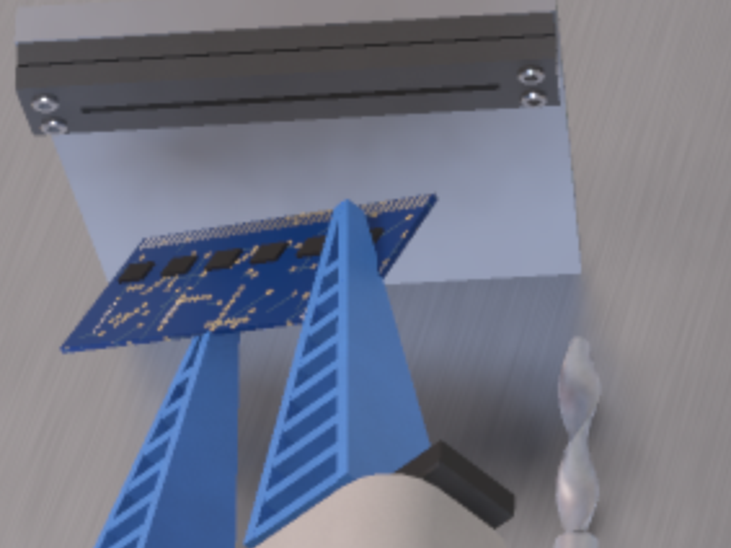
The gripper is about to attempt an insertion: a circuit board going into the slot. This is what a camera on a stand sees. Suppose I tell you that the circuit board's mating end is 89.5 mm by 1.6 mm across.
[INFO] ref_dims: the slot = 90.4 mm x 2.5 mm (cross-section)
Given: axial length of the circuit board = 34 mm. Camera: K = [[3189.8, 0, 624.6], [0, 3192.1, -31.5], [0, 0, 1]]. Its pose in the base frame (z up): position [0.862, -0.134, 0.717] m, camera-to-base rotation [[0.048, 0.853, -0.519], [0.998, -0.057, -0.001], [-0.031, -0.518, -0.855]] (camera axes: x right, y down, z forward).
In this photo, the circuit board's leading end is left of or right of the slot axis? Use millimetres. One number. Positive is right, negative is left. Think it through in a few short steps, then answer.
Leading end at [285, 218], slot at [290, 98]
Gap along the axis ≈ 31.0 mm
Pushed straight in, it lands at [286, 89]
Its miss has a component of 4.4 px left
Scale that way ≈ 4.68 px/mm
Offset = 4.4 / 4.68 = 0.9 mm
So: -0.9
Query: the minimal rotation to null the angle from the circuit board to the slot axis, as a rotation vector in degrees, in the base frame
[0, 14, 28]
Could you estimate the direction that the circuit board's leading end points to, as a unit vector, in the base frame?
[-0.85, 0.46, -0.24]
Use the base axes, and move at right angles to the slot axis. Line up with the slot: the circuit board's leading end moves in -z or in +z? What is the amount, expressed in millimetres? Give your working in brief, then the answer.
Move right ≈ 0.9 mm, along [0.00, 0.99, -0.12]
Move away from the camera ≈ 4.0 mm, along [0.00, -0.12, -0.99]
z: 0.9 × -0.12 + 4.0 × -0.99 = -4.1 mm
So: -z, 4.1 mm
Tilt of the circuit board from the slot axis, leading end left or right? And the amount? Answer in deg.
Right, 29 deg
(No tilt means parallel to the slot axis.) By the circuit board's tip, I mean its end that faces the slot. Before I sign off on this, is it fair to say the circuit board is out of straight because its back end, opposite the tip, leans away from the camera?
No
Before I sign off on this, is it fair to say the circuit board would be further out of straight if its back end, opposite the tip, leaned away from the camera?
No
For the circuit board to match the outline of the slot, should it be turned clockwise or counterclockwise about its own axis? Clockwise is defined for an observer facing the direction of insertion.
Clockwise
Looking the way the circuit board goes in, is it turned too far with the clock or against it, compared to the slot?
Against it
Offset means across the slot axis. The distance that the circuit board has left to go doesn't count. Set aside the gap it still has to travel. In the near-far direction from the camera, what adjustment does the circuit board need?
Move it farther from the camera.
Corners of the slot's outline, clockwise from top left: [86, 107], [493, 84], [493, 89], [88, 113]
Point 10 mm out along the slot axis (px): [290, 139]
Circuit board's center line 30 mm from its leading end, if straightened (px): [284, 350]
